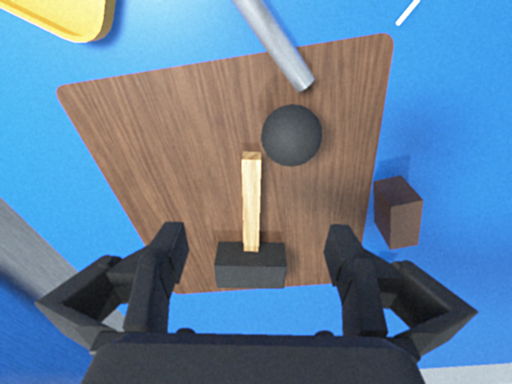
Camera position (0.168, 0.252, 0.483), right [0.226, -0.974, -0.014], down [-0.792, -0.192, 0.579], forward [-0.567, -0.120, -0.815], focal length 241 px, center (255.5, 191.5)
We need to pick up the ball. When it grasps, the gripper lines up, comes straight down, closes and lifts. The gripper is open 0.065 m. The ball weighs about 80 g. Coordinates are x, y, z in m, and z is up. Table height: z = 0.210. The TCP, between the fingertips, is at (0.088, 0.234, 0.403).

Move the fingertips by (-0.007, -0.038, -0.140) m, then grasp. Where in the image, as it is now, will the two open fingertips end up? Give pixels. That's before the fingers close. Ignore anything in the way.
(260, 143) and (327, 144)

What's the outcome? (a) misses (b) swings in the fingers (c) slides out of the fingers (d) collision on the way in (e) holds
c
